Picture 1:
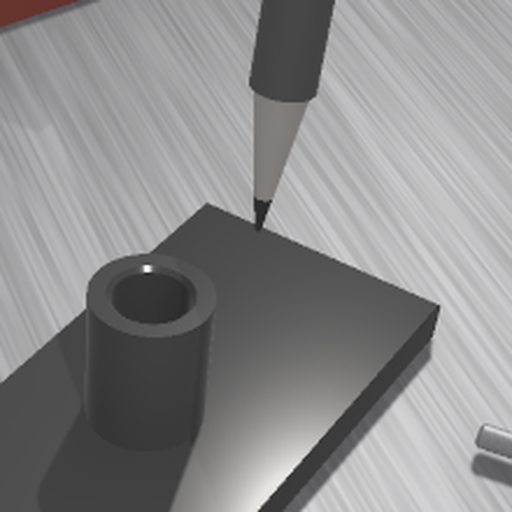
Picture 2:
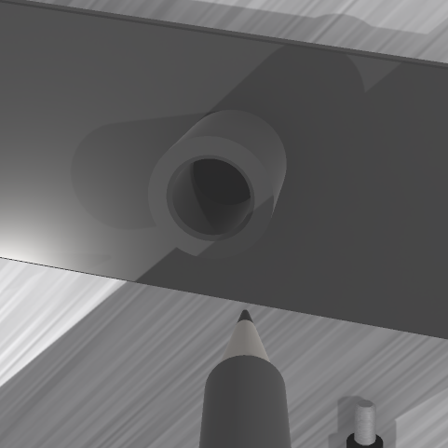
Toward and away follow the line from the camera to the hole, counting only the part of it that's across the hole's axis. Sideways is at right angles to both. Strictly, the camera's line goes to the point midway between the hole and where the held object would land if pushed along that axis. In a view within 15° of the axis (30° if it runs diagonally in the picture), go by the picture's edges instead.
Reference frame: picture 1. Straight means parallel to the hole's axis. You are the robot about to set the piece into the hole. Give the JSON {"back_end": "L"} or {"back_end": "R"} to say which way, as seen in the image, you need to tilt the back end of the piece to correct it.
{"back_end": "L"}

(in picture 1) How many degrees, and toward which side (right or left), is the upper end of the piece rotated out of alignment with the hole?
3° to the right

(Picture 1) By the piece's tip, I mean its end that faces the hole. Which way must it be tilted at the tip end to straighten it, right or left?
right

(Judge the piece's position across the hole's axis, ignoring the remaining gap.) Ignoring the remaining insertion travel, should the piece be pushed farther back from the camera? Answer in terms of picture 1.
No.

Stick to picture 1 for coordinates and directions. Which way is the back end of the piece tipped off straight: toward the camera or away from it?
The back end is tipped away from the camera.

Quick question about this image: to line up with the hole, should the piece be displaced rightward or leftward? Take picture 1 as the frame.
It should be displaced leftward.

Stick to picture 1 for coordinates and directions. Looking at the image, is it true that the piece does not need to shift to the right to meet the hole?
Yes

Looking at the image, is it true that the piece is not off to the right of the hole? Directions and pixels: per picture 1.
No
